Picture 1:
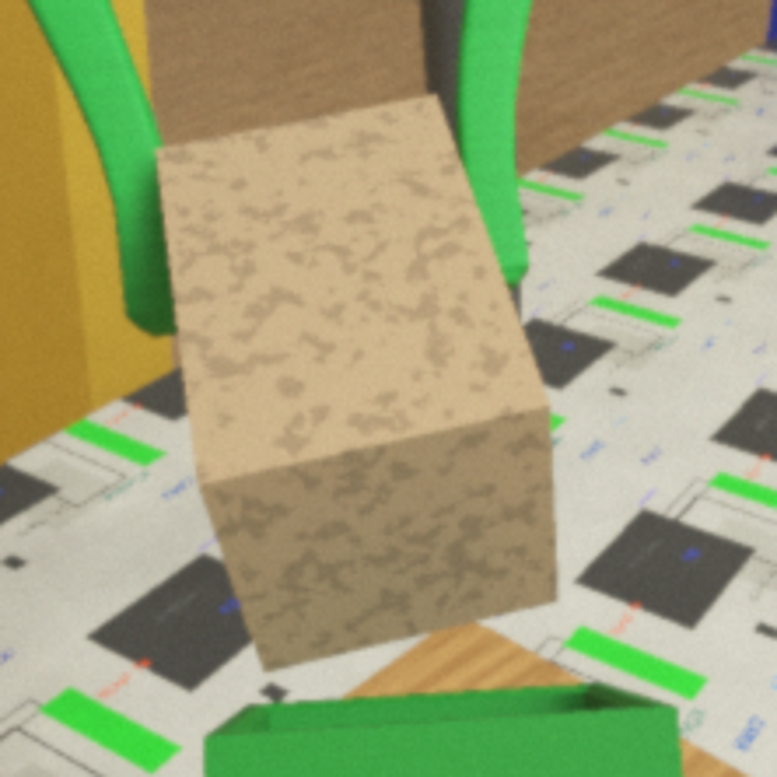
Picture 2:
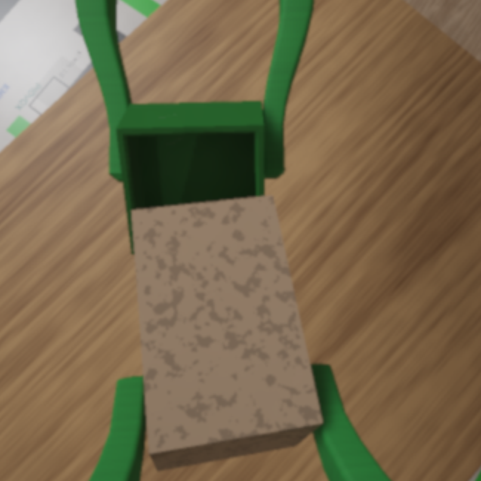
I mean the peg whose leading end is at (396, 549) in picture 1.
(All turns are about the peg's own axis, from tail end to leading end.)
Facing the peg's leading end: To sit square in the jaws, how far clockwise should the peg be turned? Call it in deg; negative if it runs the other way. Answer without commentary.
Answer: 2
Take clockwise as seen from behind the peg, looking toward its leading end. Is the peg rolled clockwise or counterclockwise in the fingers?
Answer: Clockwise
